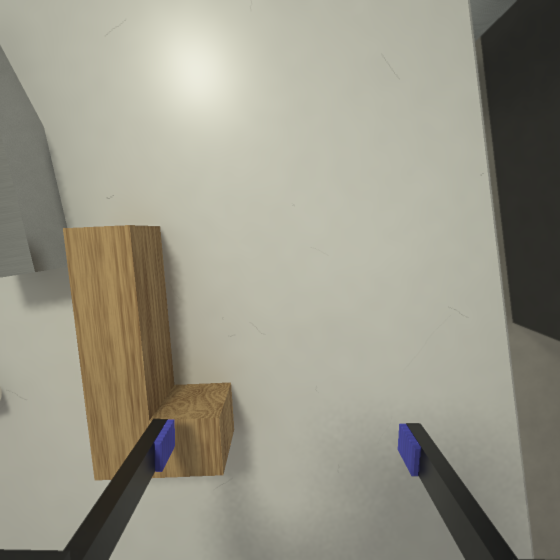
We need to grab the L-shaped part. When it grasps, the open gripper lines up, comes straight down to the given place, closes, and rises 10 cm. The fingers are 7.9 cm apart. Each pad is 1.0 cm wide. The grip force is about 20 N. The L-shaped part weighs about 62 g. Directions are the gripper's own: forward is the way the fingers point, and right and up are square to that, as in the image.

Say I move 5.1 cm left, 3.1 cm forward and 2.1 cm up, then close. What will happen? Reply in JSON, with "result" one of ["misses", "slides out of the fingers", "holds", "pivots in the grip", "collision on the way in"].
{"result": "holds"}
